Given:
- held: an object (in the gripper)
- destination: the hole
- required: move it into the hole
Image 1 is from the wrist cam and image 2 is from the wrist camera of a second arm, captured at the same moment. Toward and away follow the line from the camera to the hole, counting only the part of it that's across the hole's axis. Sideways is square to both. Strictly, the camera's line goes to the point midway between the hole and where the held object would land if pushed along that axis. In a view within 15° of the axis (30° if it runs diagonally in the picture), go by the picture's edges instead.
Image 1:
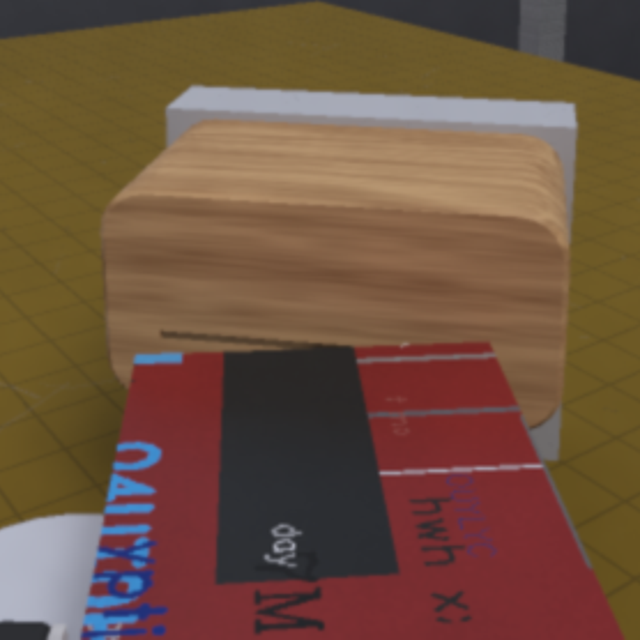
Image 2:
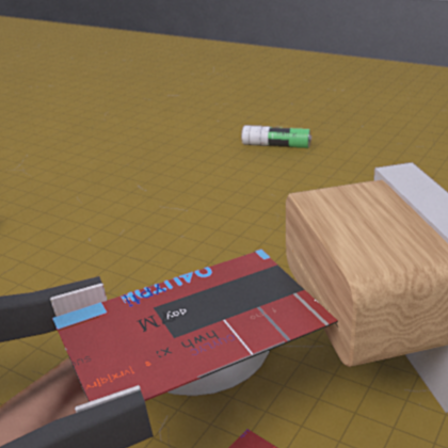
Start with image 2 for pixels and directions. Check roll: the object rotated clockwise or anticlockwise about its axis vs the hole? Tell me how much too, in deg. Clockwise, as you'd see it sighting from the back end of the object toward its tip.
0 degrees

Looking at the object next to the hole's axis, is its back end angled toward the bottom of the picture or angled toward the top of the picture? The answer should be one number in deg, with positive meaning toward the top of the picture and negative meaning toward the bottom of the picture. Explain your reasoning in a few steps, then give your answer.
Tip at (296, 282)
50 mm back along its center line: (175, 326)
If it were straight, that would be at (166, 306)
The difference has a component of 21.1 px toward the bottom of the picture
At about 2.81 px/mm, that's 21.1 / 2.81 = 7.5 mm
Its back end leans asin(7.5 / 50) = 9° that way, so its tip points toward the top of the picture
=> -9

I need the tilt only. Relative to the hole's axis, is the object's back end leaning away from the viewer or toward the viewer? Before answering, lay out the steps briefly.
If it were straight, the object would be seen about 75° from end-on
It's seen about 64° from end-on
Its back end leans 75 - 64 = 11° toward the viewer, so its tip points away from the viewer
=> toward

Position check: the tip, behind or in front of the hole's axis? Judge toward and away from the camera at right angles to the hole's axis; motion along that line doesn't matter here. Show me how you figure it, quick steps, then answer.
Image 2: tip at (296, 282), hole at (313, 286)
Image 1: tip at (314, 350), hole at (324, 347)
Let g be the gap along the axis, d the offset away from image 2's camera, and s the offset downward in image 2
s ≈ -2.4 mm
In image 2 it looks 6.1 mm out along the axis: 0.96 g + 0.28 d = 6.1
In image 1 it looks 0.9 mm out along the axis: 0.48 g + 0.73 d + 0.48 s = 0.9
Solving: g = 6.8 mm, d = -1.7 mm
=> in front
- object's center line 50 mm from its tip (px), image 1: (342, 563)
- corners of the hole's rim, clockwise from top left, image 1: (166, 331), (489, 356), (488, 364), (166, 338)
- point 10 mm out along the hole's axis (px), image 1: (312, 377)
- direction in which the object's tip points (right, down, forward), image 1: [-0.09, -0.24, 0.97]
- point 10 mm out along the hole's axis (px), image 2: (288, 290)
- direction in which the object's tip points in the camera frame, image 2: [0.87, -0.29, 0.40]
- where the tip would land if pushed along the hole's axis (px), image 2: (313, 279)
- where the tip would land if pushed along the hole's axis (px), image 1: (322, 330)
